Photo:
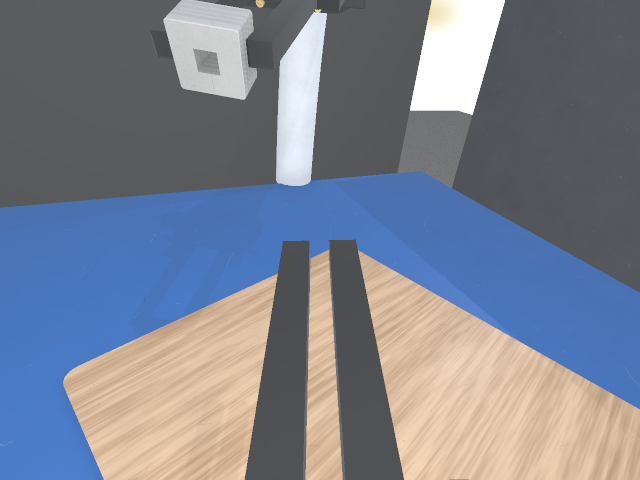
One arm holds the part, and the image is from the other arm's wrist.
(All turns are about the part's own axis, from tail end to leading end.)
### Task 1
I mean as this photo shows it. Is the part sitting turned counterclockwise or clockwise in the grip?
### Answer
Clockwise
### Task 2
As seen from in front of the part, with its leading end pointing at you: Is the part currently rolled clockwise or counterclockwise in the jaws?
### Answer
Clockwise
